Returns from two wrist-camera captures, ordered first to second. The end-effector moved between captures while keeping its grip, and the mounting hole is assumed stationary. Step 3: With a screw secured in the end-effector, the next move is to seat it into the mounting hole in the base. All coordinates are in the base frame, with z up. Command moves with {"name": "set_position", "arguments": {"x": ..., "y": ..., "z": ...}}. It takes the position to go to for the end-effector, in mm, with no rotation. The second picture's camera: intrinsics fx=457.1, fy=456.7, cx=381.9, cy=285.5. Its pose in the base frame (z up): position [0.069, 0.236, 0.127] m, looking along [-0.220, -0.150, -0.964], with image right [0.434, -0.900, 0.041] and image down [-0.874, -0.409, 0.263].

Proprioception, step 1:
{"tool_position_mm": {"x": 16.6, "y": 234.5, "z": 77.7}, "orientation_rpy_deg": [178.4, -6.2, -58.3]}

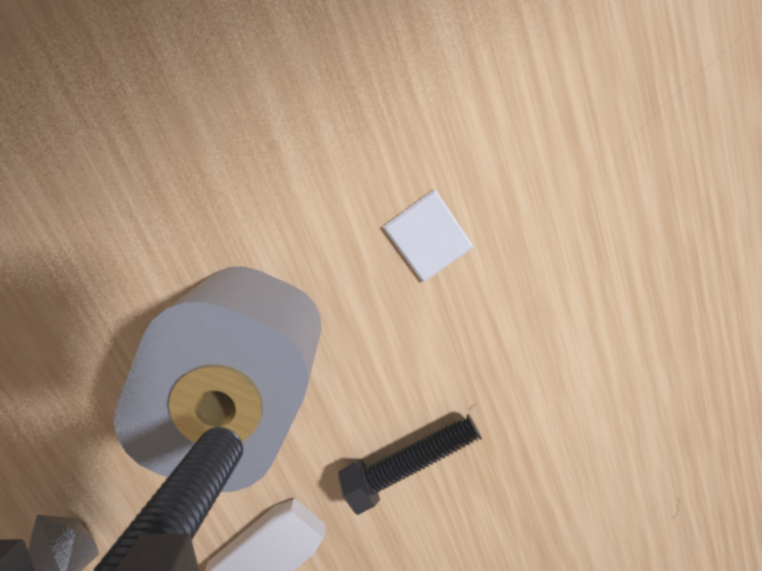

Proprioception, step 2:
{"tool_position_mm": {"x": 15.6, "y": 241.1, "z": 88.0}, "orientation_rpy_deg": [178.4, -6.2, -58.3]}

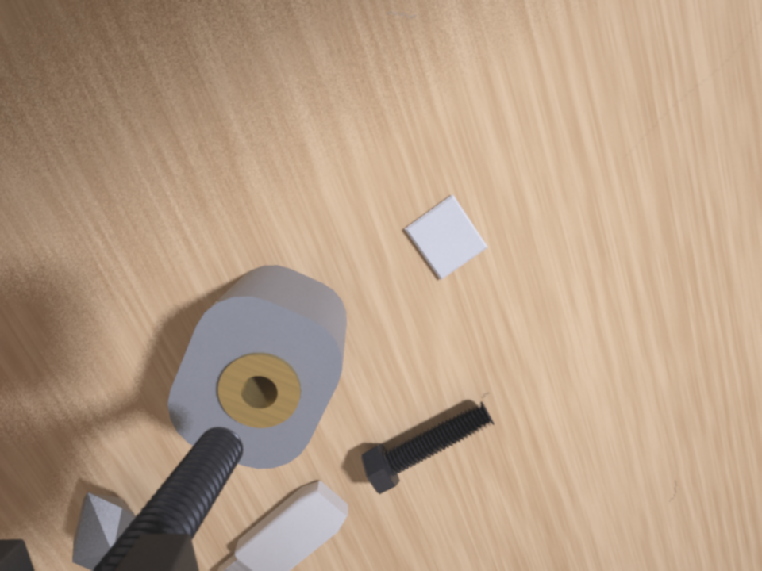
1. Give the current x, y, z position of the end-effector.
{"x": 15.6, "y": 241.1, "z": 88.0}
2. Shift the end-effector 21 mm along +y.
{"name": "set_position", "arguments": {"x": 15.6, "y": 262.1, "z": 88.0}}
